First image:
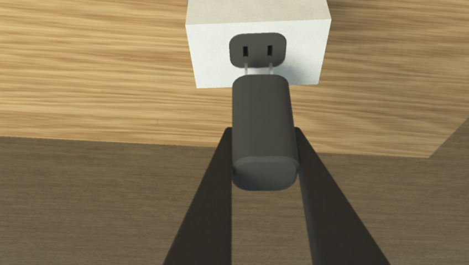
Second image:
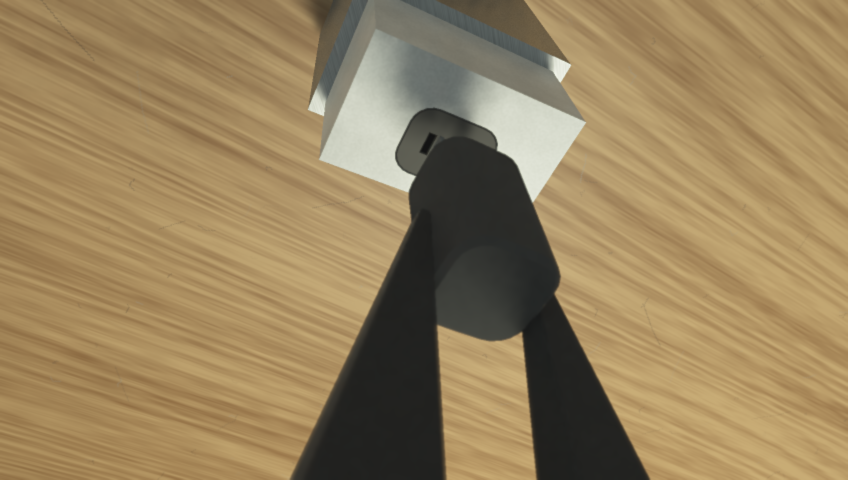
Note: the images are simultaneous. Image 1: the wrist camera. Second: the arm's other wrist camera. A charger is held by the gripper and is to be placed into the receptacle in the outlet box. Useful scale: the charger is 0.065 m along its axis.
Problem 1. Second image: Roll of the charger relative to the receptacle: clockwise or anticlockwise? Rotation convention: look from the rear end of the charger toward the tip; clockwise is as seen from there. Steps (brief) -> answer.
Across its tip, its midline runs from [434, 143] to [475, 161]
Matched to the receptacle, that would run from [434, 144] to [476, 161]
So it's rolled about 2° clockwise
Answer: Clockwise
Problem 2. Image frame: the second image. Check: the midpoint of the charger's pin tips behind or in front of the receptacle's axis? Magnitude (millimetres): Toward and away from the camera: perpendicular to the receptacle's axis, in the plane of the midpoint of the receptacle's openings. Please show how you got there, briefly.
The second image: tip at [455, 152], receptacle at [446, 151]
The first image: tip at [257, 67], receptacle at [257, 51]
Let g be the gap along the axis, d the offset away from the second image's camera, and s the offset to the right in the second image
s ≈ 2.5 mm
In the second image it looks 1.1 mm out along the axis: 0.48 g + 0.88 d - 0.01 s = 1.1
In the first image it looks 7.9 mm out along the axis: 0.65 g - 0.62 d + 0.44 s = 7.9
Solving: g = 7.7 mm, d = -2.9 mm
Answer: In front, 2.9 mm
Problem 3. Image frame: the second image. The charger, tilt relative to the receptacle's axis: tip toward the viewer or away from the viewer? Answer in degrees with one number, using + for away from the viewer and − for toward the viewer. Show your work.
Tip at [455, 152]
50 mm back along its center line: [480, 253]
If it were straight, that would be at [480, 253]
The difference has a component of 0.0 px toward the viewer
At about 3.33 px/mm, that's 0.0 / 3.33 = 0.0 mm
Its rear end leans asin(0.0 / 50) = 0° that way
Answer: 0
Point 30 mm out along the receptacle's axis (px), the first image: [260, 93]
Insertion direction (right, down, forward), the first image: [0.00, -0.80, 0.60]
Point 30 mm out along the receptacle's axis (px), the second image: [458, 203]
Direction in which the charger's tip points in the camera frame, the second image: [-0.08, -0.58, 0.81]
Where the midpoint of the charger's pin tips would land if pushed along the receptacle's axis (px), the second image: [452, 141]
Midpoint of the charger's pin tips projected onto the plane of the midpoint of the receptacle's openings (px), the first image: [257, 57]
